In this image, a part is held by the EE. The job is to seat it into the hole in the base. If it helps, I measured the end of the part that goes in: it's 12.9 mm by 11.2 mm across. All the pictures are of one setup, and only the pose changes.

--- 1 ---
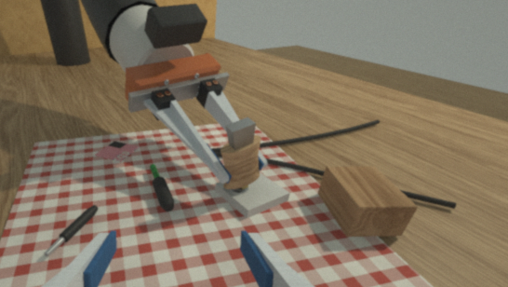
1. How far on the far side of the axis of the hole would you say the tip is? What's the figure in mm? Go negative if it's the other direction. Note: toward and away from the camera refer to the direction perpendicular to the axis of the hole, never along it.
3
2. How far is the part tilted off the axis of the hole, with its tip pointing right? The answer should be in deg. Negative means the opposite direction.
7
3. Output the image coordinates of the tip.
[241, 185]

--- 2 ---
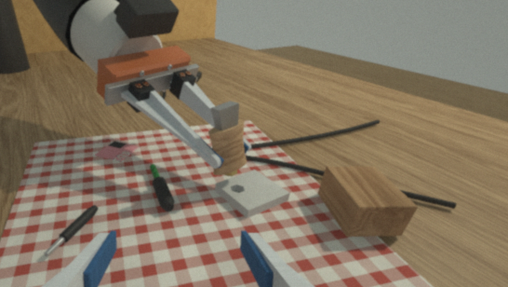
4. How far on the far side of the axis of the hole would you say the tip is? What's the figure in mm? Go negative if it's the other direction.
10
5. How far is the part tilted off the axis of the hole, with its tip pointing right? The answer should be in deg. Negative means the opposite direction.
10
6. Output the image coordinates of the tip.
[230, 173]

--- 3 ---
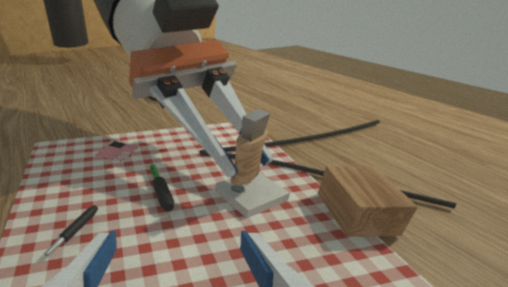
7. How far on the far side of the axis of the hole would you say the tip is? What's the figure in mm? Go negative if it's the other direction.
2
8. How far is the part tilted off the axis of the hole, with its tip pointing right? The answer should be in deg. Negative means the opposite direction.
-2
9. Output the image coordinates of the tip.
[244, 181]

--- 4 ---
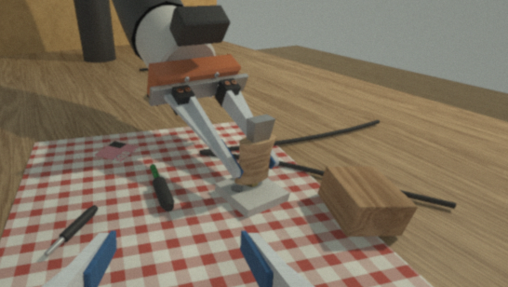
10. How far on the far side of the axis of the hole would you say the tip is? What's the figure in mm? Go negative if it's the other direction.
11
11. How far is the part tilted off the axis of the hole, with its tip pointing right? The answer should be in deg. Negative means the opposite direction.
0
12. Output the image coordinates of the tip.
[250, 183]

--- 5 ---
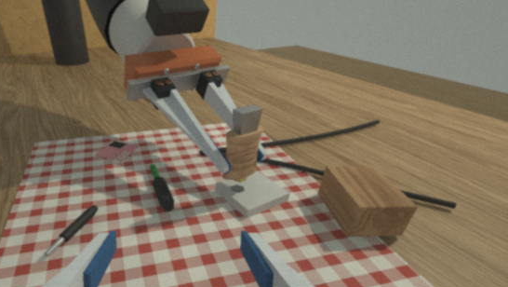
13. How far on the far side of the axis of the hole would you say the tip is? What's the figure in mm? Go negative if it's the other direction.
0
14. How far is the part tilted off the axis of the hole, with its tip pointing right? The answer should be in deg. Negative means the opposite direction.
0
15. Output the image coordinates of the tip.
[238, 178]
